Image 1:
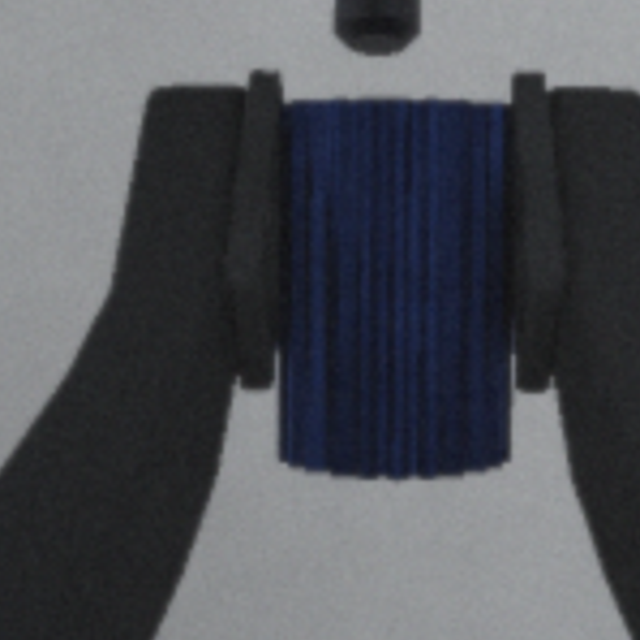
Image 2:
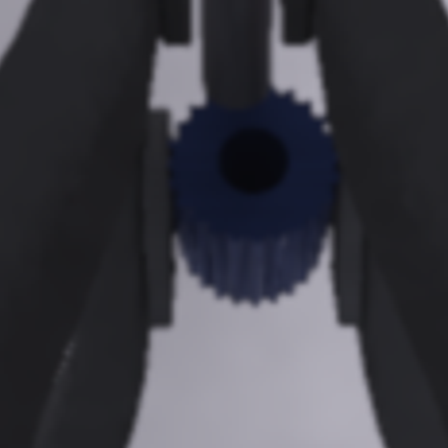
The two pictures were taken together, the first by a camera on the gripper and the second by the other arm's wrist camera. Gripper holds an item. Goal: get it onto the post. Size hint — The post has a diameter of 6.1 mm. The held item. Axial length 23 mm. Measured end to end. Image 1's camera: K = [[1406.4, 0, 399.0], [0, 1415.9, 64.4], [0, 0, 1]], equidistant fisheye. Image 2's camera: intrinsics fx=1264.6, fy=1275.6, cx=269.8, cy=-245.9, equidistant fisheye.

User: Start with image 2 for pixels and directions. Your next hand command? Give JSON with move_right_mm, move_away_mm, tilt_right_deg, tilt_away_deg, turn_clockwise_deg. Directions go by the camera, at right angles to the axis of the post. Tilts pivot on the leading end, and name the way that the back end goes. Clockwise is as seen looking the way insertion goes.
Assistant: {"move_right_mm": -1.4, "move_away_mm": 3.7, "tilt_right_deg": 0, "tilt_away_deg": -15, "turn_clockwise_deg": 0}
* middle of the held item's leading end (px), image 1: x=396, y=105
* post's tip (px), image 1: x=376, y=45
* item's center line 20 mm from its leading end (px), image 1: x=394, y=412
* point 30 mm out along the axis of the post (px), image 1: x=372, y=488
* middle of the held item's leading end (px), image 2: x=253, y=160
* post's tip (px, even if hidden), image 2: x=236, y=88
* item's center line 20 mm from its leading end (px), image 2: x=251, y=227
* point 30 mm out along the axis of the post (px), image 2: x=238, y=265
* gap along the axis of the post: 5.6 mm
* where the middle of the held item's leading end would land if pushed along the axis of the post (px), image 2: x=253, y=122
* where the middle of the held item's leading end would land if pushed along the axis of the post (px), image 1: x=397, y=25
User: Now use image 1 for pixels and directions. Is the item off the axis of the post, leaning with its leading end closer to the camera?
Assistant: yes
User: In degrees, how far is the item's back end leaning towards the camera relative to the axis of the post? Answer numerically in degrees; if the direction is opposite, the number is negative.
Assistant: -15
